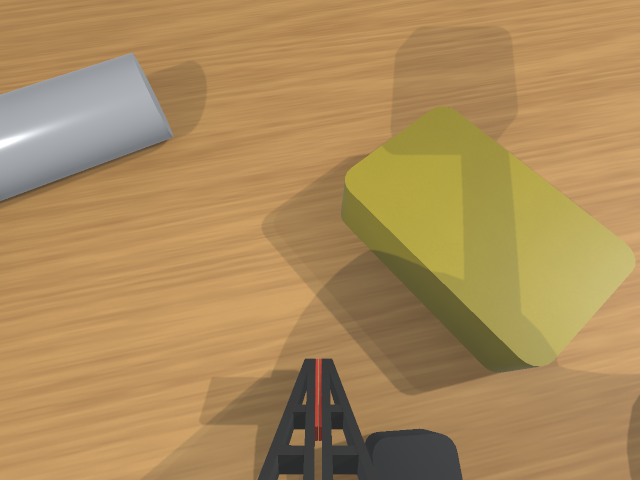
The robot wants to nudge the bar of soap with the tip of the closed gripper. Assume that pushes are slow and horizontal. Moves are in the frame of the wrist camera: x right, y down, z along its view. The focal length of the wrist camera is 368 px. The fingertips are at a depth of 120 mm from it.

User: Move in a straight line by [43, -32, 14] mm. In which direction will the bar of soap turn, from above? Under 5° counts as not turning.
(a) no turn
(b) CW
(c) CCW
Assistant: a
